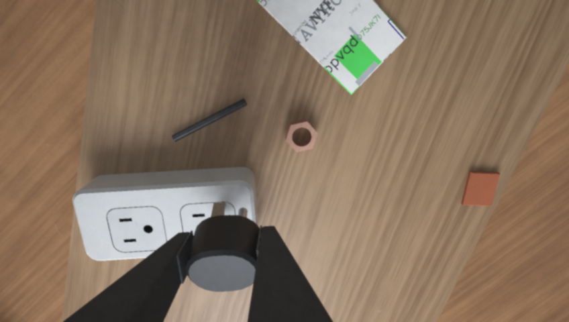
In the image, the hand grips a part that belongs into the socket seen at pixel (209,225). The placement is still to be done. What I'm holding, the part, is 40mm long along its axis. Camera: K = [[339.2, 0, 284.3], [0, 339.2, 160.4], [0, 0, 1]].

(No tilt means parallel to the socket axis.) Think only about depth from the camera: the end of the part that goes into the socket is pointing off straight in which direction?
Toward the camera

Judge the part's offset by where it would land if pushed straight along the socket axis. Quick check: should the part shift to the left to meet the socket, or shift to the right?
It should shift to the left.

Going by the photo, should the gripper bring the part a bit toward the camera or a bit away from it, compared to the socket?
A bit away from the camera, 14.7 mm.

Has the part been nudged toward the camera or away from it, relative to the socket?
Toward it
